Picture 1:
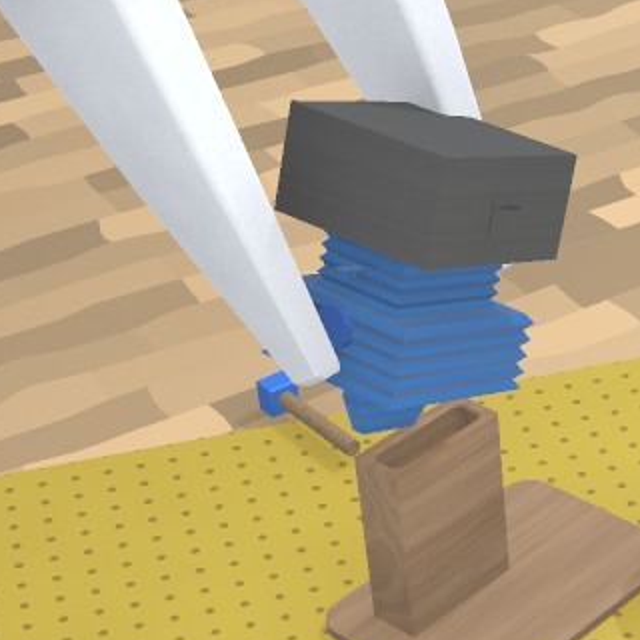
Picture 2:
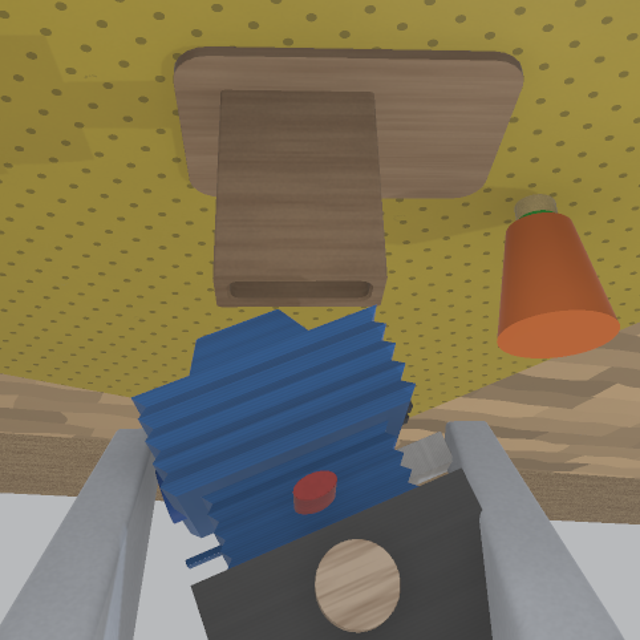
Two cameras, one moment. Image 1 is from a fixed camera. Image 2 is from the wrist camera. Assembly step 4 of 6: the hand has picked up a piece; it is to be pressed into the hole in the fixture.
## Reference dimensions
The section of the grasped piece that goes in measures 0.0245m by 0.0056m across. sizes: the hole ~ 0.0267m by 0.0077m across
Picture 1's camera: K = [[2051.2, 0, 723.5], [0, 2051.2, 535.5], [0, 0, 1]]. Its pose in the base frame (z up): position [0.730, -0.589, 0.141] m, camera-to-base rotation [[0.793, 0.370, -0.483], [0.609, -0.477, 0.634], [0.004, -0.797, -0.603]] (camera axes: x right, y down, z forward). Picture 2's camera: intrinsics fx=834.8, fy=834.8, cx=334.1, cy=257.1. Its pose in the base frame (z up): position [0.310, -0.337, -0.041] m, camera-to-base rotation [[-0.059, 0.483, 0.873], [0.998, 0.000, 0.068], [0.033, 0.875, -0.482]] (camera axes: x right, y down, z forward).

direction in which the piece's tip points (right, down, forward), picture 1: [-0.22, 0.92, 0.33]
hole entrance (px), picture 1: [427, 435]
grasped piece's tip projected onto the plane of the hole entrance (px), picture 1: [386, 457]
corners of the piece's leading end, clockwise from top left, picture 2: [195, 339], [279, 308], [280, 316], [197, 347]
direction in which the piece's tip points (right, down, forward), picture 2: [-0.39, -0.81, 0.43]
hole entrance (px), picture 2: [300, 291]

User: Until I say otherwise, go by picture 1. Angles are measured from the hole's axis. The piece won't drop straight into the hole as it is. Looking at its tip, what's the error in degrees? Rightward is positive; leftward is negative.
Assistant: -15.5°

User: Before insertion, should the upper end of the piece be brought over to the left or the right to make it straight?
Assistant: left

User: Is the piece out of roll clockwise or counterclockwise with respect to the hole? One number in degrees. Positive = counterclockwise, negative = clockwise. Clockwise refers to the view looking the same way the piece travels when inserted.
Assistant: 1.9

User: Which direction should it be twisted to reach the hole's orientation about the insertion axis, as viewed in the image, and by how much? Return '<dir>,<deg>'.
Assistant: clockwise,1.9
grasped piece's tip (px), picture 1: [383, 427]
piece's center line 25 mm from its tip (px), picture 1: [403, 315]
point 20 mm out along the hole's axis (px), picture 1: [419, 357]
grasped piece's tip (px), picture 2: [238, 327]
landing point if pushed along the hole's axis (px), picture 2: [239, 289]
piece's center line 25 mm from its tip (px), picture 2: [288, 451]

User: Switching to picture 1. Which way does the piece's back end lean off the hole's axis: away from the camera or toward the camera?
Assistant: away

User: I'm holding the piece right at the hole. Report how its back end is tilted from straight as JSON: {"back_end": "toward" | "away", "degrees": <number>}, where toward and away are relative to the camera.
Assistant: {"back_end": "away", "degrees": 14.7}
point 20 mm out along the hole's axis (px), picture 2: [301, 391]

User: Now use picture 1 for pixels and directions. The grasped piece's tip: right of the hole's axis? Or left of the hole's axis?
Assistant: left

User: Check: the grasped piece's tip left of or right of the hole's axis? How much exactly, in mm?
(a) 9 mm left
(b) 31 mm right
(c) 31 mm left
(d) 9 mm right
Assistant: a

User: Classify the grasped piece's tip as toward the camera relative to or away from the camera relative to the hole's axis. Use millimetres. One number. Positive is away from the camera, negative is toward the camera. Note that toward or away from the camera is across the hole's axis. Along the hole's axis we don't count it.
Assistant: -7

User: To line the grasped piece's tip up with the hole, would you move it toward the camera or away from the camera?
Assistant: away
